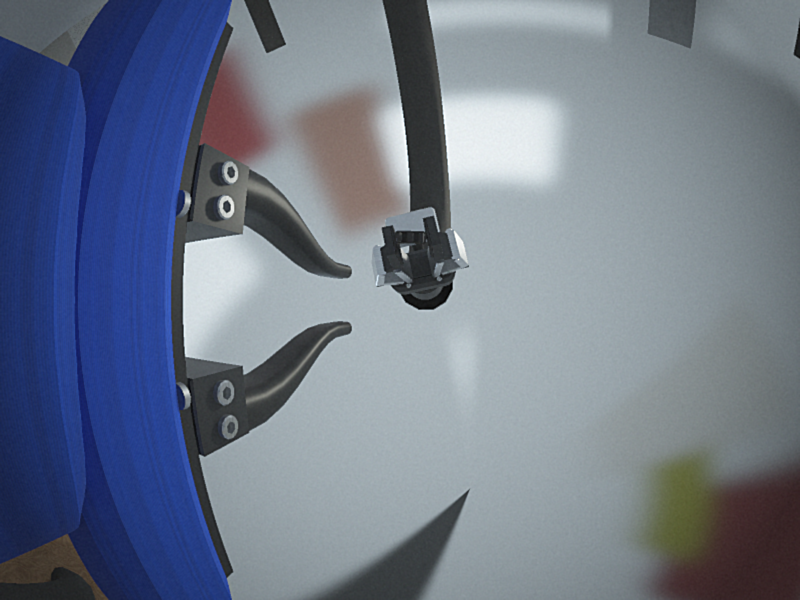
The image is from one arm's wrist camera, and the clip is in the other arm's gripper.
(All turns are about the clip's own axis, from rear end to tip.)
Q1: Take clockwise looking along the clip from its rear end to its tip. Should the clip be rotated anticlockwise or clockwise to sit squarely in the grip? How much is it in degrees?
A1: 15° clockwise

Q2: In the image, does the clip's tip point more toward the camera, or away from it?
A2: toward
